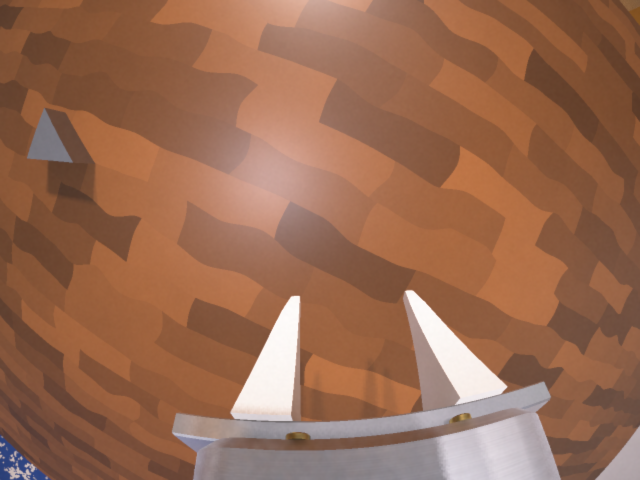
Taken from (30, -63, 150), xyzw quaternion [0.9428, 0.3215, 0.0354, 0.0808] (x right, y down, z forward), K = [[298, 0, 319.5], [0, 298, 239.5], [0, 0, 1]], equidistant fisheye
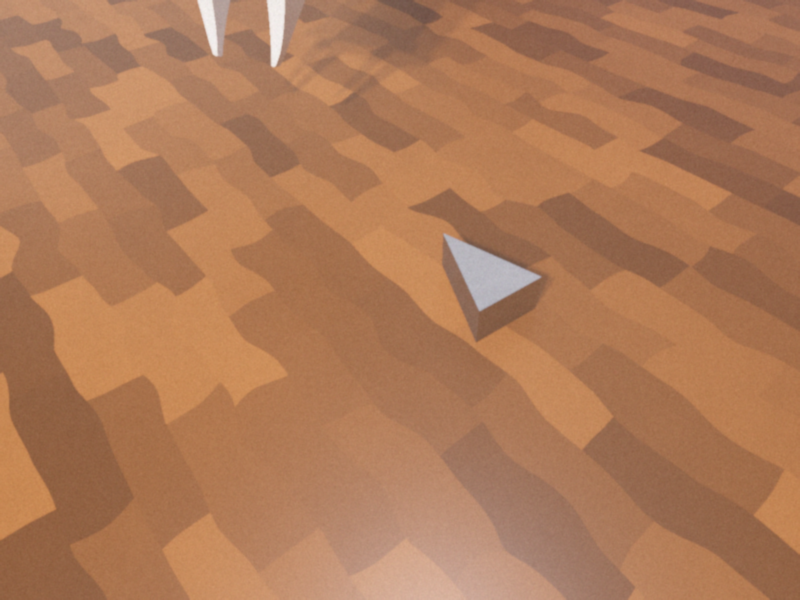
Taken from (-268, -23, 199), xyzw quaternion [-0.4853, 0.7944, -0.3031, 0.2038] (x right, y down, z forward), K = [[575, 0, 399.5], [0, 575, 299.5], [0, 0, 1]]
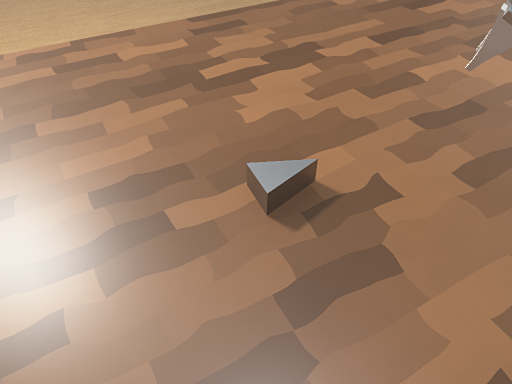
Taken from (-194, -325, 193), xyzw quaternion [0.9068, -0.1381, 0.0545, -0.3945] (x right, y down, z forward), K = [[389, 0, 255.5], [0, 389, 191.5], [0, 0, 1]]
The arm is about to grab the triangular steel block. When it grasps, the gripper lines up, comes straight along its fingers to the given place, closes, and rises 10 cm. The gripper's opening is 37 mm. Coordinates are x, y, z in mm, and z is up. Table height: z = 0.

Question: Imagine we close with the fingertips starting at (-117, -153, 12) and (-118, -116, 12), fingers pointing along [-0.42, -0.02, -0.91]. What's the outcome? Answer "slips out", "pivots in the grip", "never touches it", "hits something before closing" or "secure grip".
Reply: secure grip
